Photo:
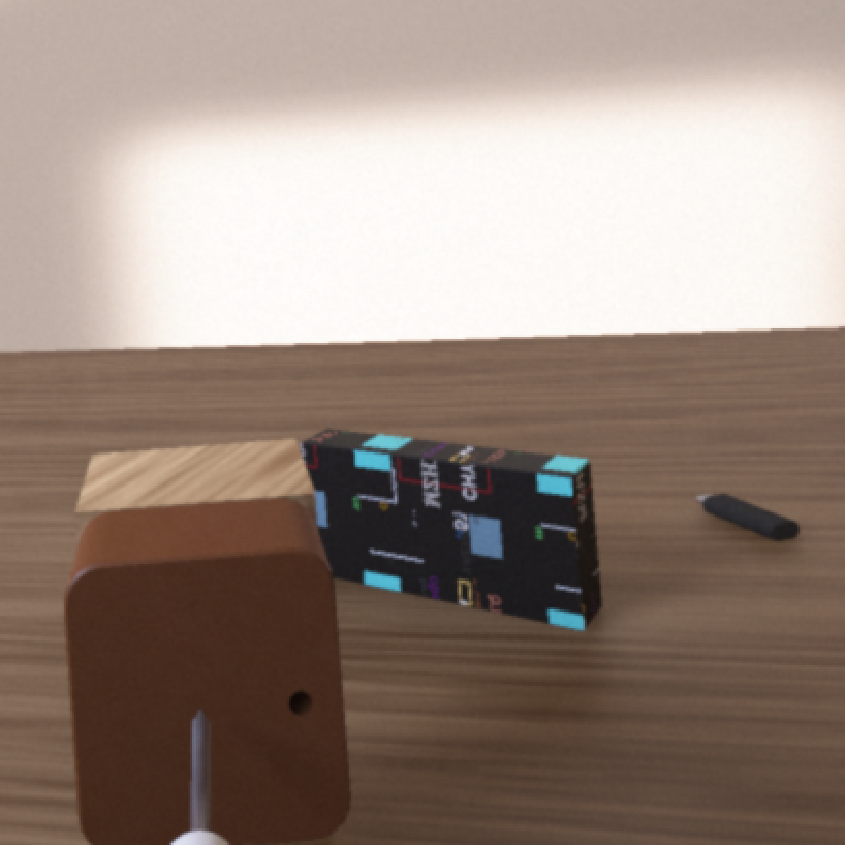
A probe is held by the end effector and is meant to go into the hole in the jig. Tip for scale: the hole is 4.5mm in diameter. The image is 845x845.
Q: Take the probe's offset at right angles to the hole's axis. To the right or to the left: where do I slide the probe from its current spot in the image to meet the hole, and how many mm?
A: To the right, 18.4 mm

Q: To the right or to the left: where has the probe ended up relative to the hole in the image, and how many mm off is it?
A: To the left, 18.4 mm
